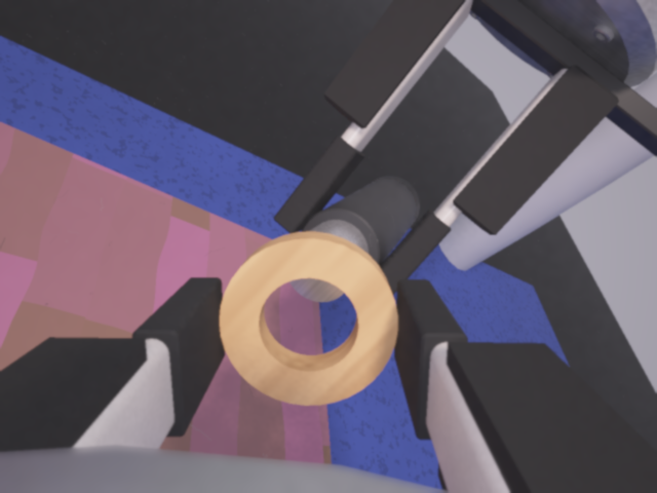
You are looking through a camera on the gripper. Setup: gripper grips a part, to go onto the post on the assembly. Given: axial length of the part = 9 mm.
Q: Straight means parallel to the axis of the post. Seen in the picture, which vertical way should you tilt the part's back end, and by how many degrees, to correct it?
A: Down, 3°

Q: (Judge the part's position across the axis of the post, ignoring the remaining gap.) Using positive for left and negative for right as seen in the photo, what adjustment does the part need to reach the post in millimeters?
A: +4.7 mm

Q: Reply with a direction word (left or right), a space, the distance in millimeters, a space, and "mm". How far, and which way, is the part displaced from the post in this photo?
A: right 4.7 mm

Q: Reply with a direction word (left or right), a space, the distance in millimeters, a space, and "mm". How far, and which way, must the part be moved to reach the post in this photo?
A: left 4.7 mm

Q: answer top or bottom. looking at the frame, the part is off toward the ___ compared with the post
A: bottom

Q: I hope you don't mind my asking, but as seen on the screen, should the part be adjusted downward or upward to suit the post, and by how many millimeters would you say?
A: Upward, 6.1 mm

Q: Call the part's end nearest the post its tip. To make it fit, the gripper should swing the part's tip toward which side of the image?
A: Right

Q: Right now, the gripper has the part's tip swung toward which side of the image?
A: Left

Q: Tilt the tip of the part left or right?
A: Right
